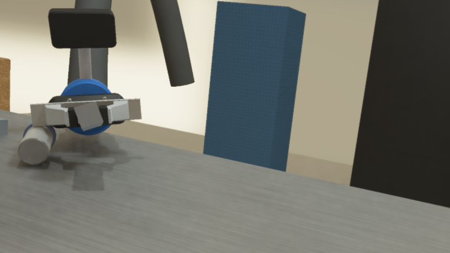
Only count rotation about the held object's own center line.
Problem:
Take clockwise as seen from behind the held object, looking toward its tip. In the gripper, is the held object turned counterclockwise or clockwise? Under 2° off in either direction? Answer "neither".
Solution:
Clockwise
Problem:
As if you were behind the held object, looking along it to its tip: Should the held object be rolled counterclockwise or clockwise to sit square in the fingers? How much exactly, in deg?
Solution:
Counterclockwise, 13.9°
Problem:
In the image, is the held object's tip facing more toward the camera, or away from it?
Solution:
Toward
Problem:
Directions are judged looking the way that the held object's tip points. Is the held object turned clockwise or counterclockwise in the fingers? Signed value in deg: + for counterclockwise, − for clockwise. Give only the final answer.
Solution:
-13.9
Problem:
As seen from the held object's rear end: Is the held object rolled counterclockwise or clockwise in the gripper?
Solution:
Clockwise
